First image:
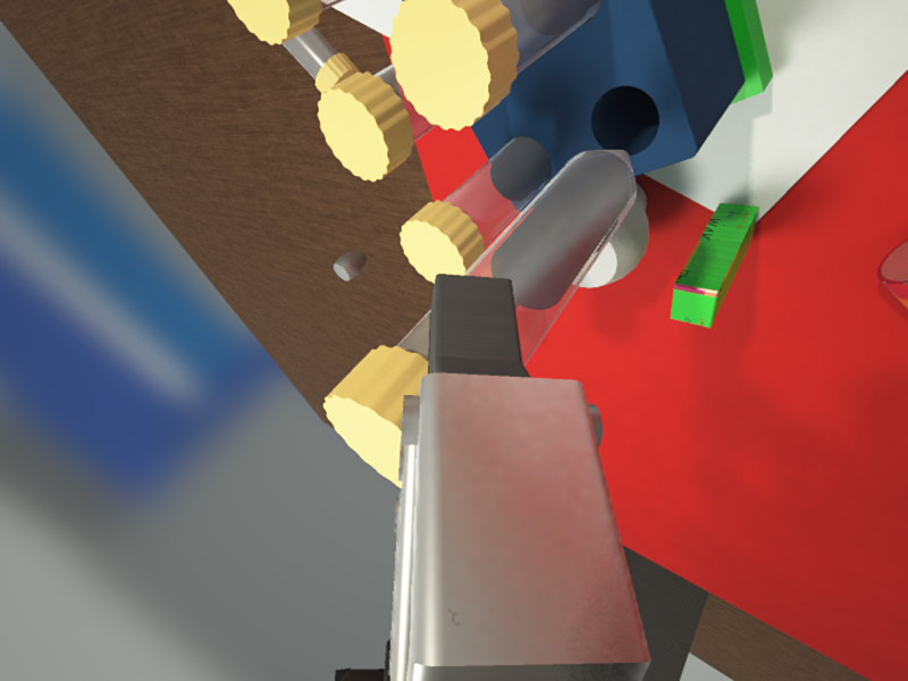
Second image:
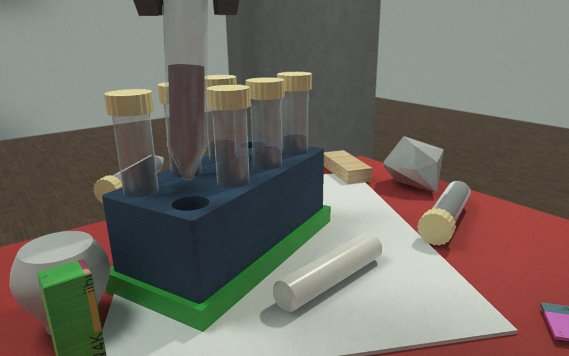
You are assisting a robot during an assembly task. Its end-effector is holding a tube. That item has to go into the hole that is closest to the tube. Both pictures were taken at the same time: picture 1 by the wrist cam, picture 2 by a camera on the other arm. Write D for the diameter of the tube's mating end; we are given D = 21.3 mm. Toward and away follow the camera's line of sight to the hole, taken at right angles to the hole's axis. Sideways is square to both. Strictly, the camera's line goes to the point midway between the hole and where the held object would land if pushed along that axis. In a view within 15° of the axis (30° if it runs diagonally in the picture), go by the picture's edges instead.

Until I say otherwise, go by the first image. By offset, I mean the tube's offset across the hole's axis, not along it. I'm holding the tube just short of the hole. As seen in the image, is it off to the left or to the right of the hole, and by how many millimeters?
To the right, 6.5 mm
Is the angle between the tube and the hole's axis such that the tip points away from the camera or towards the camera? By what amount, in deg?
4 deg away
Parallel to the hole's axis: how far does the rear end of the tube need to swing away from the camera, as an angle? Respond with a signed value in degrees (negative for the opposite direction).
4
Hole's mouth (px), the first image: (623, 122)
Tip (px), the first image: (620, 158)
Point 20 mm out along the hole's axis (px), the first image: (596, 152)
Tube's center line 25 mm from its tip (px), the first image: (588, 199)
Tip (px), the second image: (187, 178)
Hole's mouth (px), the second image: (190, 203)
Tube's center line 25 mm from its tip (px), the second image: (187, 135)
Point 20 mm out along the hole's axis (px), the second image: (187, 170)
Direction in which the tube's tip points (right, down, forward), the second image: [-0.06, 0.94, 0.35]
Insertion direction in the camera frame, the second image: [0.01, 0.94, 0.33]
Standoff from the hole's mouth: 17.4 mm
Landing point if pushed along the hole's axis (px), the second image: (190, 207)
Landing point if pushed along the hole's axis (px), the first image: (642, 132)
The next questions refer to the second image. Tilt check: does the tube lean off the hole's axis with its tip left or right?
Left
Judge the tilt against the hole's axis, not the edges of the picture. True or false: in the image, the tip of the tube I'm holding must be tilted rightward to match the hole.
True
